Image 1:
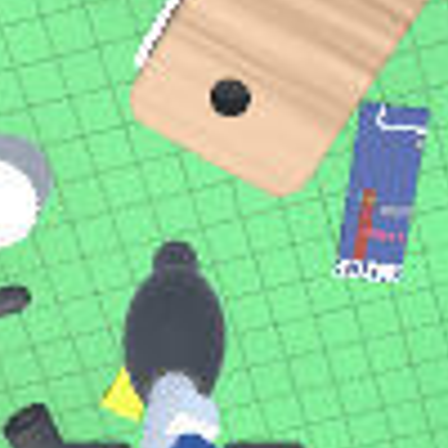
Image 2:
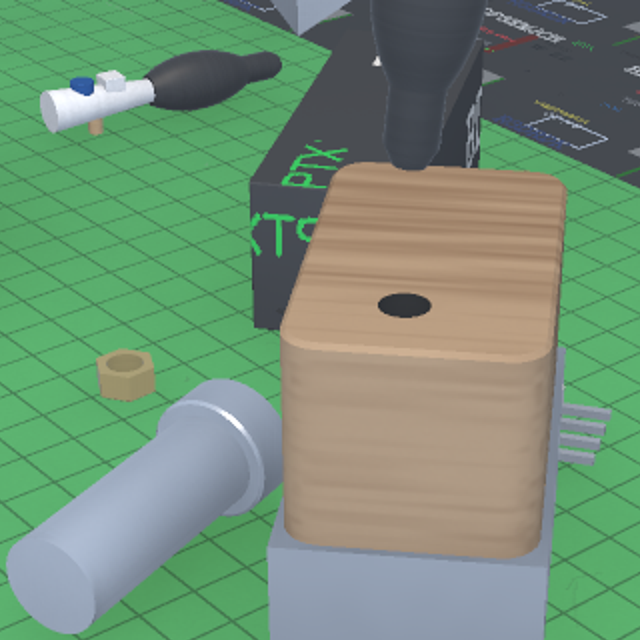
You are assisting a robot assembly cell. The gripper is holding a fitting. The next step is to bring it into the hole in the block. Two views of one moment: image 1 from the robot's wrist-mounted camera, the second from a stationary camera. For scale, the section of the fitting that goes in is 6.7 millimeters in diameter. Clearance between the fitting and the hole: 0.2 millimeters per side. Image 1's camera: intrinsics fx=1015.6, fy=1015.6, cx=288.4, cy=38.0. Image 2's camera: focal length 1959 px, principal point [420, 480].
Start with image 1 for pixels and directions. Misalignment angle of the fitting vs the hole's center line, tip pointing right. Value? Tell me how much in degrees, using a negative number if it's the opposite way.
-6
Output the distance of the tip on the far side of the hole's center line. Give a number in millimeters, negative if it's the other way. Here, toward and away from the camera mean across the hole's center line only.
+16.3
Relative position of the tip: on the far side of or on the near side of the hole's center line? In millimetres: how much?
16.3 mm to the far side
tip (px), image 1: [175, 252]
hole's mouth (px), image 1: [230, 97]
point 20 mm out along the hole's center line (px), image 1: [222, 140]
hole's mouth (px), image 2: [404, 305]
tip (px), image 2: [408, 164]
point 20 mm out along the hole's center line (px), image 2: [406, 163]
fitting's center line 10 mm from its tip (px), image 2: [418, 81]
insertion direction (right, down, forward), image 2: [-0.02, 0.84, 0.54]
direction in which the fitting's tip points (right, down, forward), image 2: [-0.11, 0.86, 0.50]
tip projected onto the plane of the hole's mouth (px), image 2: [405, 367]
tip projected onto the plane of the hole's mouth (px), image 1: [192, 179]
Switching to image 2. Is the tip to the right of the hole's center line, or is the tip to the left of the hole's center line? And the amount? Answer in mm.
0.3 mm right
